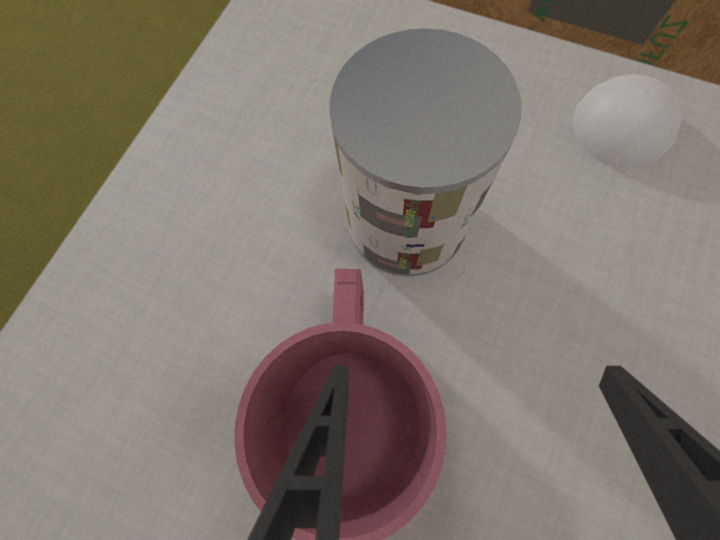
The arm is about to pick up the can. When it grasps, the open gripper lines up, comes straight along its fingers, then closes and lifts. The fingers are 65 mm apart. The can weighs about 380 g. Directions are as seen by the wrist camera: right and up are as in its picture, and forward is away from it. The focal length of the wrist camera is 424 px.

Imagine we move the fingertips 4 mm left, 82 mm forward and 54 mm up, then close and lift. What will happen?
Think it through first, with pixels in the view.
Open fingertips: (344, 211) and (488, 209)
Their height above the table: 72 mm
Way in: clear.
The fingers overlap it by 15 mm from their tips.
They meet a corner or a slope.
That's too steep for friction to hold.
Answer: It slips out as the fingers close.

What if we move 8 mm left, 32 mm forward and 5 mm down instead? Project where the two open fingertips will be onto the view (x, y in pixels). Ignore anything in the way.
(328, 365) and (524, 366)

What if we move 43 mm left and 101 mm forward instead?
(268, 325) and (398, 324)

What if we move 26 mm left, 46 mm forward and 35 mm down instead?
(280, 439) and (457, 440)

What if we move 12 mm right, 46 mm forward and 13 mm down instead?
(385, 377) and (563, 378)

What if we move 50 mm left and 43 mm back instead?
(28, 440) and (433, 444)

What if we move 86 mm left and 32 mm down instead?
(21, 496) and (266, 500)

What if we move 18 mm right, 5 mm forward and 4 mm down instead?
(413, 385) and (658, 386)
